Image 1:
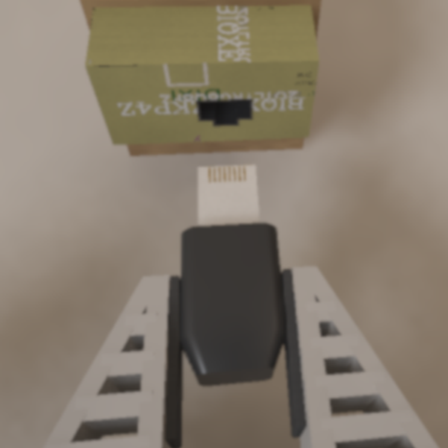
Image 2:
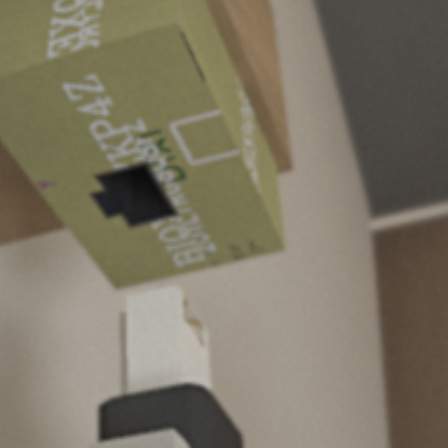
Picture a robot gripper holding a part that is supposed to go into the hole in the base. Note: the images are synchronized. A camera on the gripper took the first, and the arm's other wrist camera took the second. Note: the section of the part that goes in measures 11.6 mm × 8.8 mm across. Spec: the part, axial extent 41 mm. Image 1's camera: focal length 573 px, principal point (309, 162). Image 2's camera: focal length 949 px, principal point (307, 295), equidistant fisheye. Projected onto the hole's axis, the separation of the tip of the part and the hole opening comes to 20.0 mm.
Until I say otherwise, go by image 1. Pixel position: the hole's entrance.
(225, 110)

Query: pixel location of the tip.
(227, 173)

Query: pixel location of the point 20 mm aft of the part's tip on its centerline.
(230, 263)

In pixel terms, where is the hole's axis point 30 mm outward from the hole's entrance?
(229, 225)

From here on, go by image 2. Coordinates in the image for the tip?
(167, 311)

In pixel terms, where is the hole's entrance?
(138, 195)

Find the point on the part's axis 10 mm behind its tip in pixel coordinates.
(170, 382)

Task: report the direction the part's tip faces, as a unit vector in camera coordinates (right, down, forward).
[-0.11, -0.84, 0.53]

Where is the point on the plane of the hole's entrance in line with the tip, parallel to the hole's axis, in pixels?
(164, 189)

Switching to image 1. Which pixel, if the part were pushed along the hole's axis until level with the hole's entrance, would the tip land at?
(224, 99)

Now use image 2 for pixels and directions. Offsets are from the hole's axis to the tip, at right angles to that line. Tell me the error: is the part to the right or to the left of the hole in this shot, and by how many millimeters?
To the right, 3.7 millimeters

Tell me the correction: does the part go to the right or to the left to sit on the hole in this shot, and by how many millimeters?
To the left, 3.7 millimeters

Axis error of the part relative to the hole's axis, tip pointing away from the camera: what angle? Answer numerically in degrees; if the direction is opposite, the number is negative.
0

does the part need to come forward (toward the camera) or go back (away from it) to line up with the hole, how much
back, 1.4 mm

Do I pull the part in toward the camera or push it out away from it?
Push it out away from the camera, 1.4 mm.

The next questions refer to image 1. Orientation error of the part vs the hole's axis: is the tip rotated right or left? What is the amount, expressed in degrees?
0°
